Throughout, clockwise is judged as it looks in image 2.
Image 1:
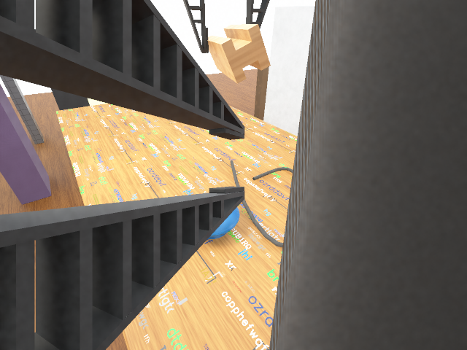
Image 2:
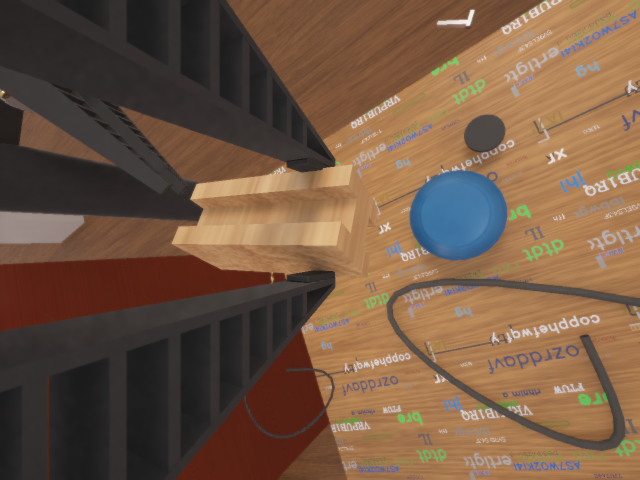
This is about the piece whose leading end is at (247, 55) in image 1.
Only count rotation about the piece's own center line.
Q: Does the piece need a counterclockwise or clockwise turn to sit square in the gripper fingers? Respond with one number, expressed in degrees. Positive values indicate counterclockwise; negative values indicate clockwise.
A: 25
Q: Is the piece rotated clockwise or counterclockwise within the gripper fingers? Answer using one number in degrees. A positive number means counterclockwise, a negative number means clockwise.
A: -25
